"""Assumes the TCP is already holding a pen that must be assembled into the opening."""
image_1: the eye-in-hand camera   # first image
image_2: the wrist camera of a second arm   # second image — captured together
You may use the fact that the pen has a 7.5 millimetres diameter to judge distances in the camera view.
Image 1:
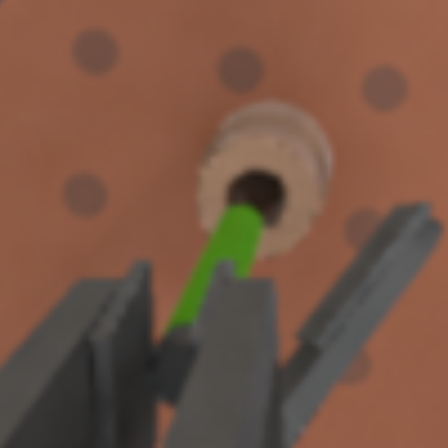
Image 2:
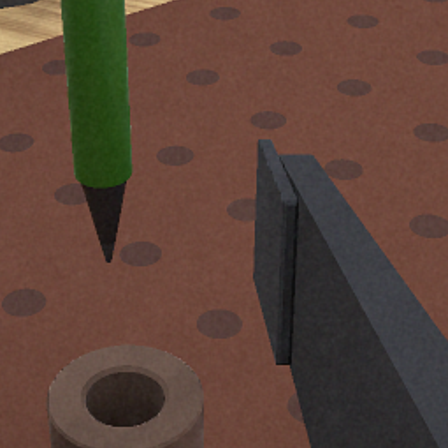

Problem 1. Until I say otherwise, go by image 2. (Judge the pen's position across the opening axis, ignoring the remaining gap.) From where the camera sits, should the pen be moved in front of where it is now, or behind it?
in front

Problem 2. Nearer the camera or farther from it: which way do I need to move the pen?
Nearer the camera.

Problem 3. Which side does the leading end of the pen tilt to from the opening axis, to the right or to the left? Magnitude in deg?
0 degrees

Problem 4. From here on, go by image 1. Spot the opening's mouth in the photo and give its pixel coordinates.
(256, 200)

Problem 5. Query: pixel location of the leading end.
(246, 211)

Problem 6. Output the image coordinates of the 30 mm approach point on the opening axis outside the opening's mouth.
(244, 230)

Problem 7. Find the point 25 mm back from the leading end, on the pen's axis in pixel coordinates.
(235, 239)

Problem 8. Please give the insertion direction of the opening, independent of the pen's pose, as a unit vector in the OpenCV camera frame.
[0.00, -0.28, 0.96]

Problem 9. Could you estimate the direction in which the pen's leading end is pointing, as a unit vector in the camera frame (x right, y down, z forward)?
[0.00, -0.28, 0.96]

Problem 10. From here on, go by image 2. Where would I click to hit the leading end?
(108, 261)

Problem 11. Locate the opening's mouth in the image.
(124, 395)

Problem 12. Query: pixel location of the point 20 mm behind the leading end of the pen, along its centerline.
(100, 133)

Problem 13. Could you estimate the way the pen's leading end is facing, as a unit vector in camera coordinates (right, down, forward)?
[0.04, 0.82, 0.58]

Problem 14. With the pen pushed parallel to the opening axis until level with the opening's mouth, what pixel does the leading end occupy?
(116, 388)

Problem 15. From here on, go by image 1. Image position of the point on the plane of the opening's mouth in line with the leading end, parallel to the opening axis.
(255, 190)
